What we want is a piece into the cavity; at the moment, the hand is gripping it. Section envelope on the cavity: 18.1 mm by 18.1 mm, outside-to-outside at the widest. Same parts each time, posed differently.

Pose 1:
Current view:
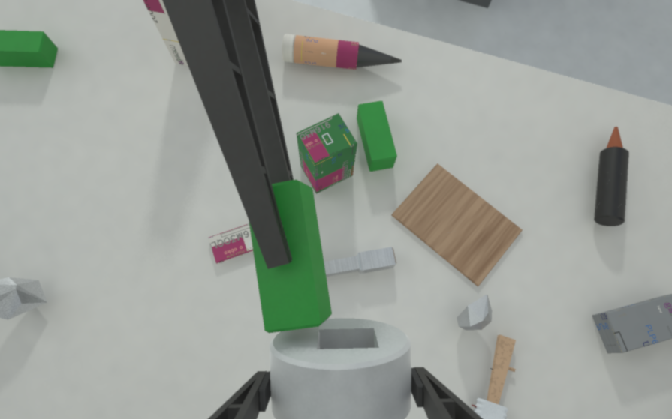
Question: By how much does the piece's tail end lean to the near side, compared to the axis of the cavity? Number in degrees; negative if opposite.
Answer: -9

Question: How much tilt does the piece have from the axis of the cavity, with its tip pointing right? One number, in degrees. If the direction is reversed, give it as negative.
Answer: 7

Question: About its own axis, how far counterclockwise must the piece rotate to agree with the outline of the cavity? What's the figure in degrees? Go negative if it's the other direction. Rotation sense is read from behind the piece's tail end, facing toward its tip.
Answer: 10
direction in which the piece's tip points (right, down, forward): [0.16, 0.99, -0.06]

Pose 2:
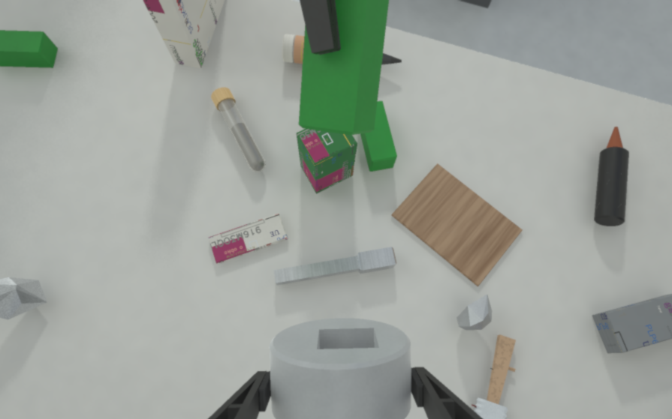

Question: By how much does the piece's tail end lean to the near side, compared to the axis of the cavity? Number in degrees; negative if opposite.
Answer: 13

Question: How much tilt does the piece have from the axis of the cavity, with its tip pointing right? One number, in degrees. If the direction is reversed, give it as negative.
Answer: -7

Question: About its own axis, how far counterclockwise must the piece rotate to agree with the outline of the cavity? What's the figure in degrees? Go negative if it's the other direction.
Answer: 24
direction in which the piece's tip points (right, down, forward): [-0.10, 0.95, 0.29]

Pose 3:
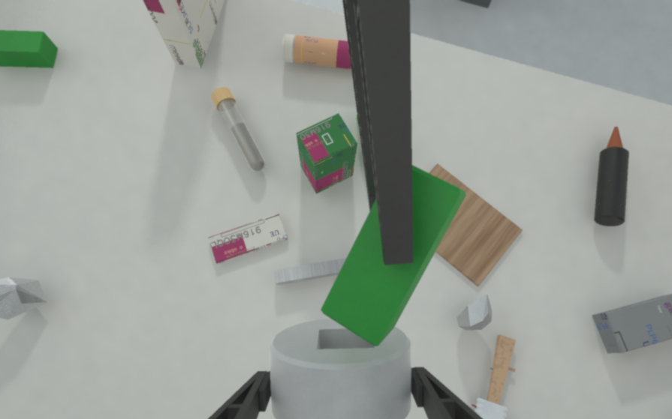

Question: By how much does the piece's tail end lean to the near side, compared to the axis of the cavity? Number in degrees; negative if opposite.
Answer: 7

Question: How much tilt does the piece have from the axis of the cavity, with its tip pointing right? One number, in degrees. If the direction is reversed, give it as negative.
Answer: -27

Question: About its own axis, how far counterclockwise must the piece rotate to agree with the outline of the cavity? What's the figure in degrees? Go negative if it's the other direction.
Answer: 21
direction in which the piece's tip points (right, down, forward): [-0.43, 0.88, 0.19]

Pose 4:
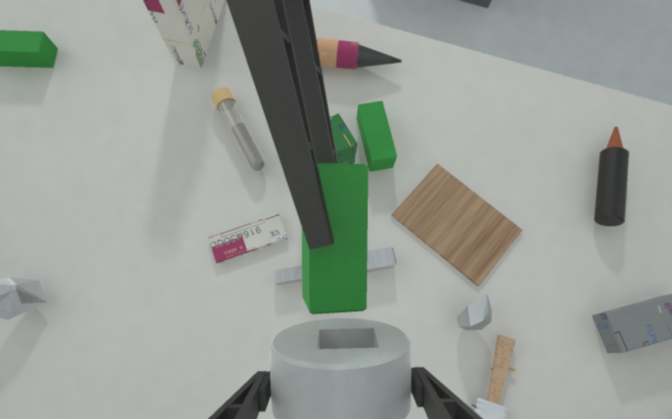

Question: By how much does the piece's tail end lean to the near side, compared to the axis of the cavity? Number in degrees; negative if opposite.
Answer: 2

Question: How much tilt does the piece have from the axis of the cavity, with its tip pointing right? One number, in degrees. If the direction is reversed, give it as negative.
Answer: -1

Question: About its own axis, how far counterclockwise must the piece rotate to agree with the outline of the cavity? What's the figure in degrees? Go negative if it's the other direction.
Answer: -12
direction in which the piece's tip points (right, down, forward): [-0.01, 0.99, 0.11]

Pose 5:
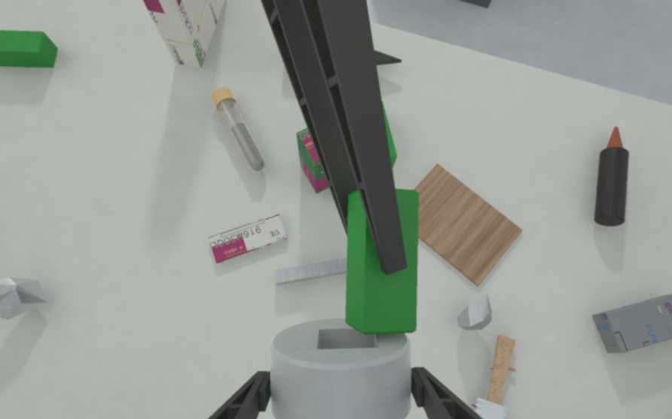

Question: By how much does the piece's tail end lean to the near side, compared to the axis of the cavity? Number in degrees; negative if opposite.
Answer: -8

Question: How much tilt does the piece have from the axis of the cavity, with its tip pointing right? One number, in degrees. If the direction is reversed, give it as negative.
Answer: -2

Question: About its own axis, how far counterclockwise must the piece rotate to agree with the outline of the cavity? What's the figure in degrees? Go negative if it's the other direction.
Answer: -17
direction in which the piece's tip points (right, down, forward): [-0.03, 1.00, -0.05]

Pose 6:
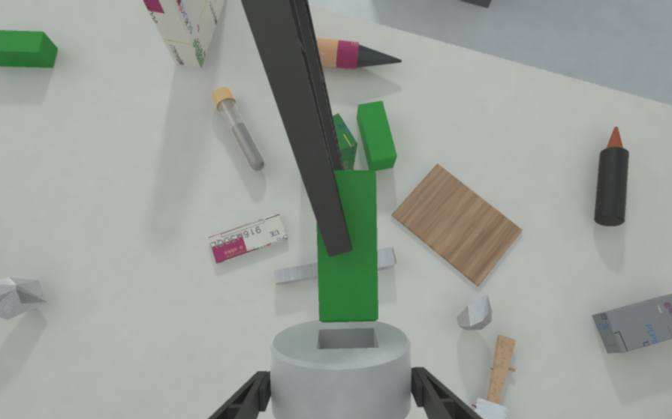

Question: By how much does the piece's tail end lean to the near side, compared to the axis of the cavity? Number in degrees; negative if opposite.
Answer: 0

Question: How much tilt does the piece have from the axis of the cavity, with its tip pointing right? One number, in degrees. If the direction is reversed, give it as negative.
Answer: 0

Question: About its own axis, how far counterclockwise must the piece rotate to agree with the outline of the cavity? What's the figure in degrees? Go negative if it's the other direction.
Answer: 0
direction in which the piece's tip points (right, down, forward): [0.02, 1.00, 0.08]

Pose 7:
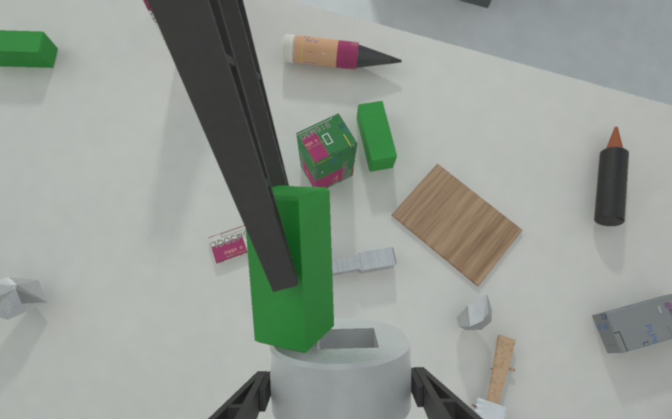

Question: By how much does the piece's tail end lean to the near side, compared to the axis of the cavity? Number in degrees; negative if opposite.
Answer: 9

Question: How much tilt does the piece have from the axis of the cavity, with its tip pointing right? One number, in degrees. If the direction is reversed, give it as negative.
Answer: 1

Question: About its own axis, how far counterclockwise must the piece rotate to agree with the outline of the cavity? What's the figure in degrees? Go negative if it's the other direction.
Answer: 26
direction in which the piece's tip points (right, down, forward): [0.03, 0.97, 0.23]
